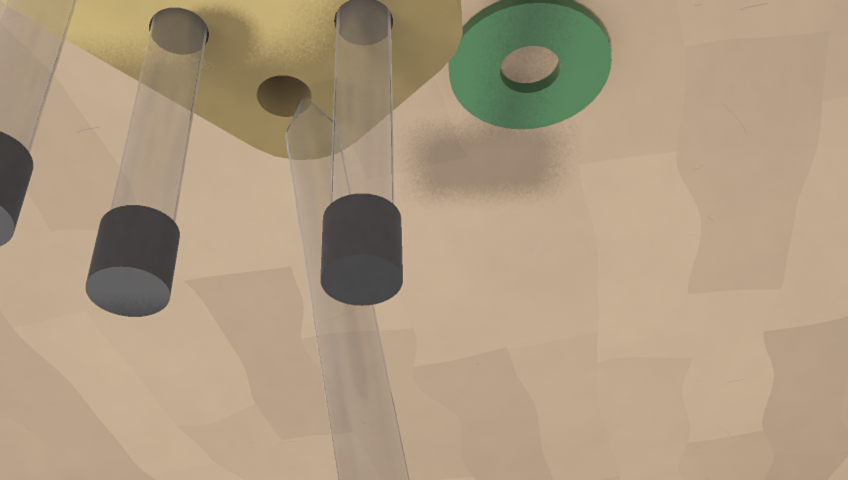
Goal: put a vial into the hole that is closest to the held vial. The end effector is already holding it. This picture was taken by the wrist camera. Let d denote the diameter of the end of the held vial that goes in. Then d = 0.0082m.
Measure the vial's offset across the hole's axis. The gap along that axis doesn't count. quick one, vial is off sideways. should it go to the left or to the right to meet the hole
to the left
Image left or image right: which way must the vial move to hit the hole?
Image left
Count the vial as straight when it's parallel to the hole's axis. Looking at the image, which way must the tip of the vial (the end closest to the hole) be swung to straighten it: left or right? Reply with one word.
right
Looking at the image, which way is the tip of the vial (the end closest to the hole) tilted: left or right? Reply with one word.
left
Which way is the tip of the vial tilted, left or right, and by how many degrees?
Left, 8.8 degrees
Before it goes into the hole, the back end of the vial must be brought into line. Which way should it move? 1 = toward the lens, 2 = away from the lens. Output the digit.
2
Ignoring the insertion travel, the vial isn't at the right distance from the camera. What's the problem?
It's too close to the camera.
